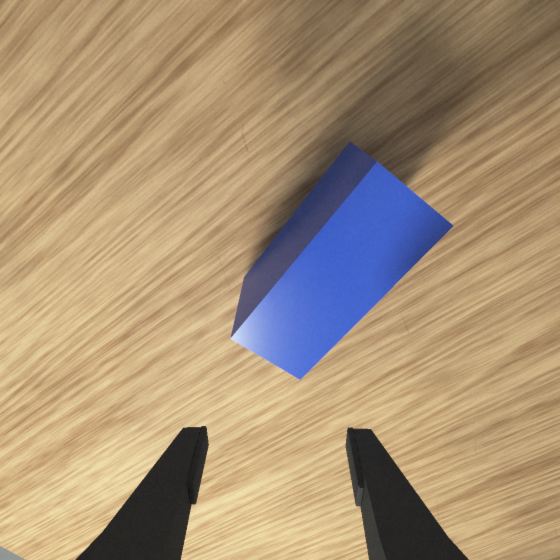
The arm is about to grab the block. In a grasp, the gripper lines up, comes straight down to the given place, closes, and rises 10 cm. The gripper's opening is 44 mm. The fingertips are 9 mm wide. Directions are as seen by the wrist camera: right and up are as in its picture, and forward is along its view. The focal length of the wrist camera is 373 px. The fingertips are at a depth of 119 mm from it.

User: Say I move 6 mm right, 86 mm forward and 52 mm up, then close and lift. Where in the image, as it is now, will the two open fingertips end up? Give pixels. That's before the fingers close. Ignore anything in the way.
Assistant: (248, 275) and (329, 276)

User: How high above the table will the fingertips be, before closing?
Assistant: 0 mm

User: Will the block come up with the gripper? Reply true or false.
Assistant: false
